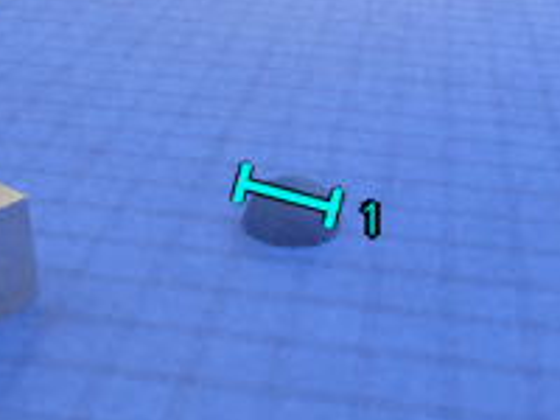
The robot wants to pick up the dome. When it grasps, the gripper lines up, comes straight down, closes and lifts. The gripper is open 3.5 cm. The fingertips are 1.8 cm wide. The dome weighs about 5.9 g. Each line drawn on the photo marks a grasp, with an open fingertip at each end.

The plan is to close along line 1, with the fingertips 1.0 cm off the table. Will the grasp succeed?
No
